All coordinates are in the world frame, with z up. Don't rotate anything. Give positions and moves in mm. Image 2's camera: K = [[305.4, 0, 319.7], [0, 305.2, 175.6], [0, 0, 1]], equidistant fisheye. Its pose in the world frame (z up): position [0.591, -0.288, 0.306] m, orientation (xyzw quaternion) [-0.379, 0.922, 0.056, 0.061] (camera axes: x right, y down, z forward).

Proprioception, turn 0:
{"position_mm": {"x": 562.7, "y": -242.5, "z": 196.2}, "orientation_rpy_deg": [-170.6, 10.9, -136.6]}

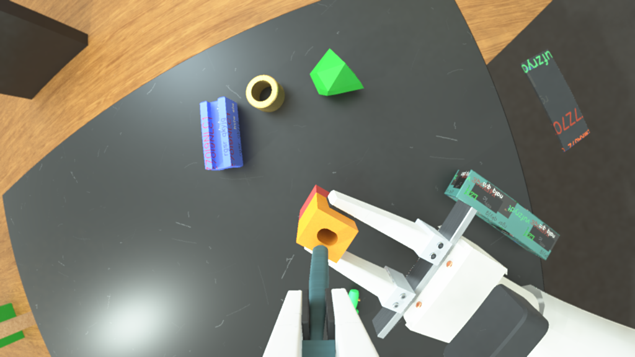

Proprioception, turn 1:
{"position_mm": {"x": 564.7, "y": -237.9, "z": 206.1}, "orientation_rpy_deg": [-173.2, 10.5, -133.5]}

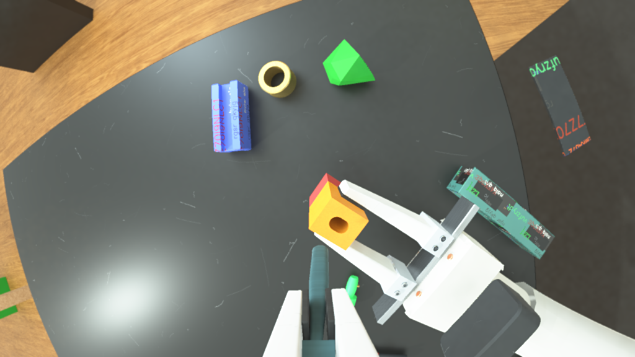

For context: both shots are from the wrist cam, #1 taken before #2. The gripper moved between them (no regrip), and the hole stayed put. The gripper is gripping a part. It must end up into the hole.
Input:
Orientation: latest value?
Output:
[-173.2, 10.5, -133.5]

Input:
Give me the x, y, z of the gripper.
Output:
{"x": 564.7, "y": -237.9, "z": 206.1}
